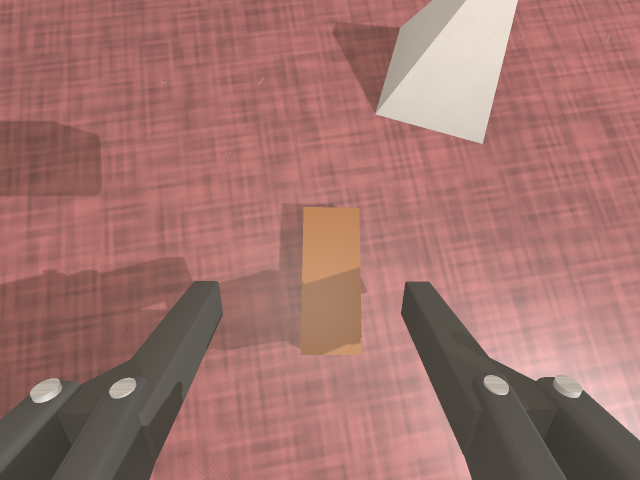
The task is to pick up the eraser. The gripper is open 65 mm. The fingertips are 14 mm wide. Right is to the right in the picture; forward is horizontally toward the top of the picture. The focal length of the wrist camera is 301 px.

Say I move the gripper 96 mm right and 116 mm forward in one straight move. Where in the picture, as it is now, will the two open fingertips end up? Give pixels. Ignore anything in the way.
[457, 31] and [600, 34]

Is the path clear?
No

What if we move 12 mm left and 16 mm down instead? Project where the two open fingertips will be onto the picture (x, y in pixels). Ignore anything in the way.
[203, 299] and [363, 299]

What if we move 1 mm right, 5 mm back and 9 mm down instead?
[229, 313] and [398, 313]
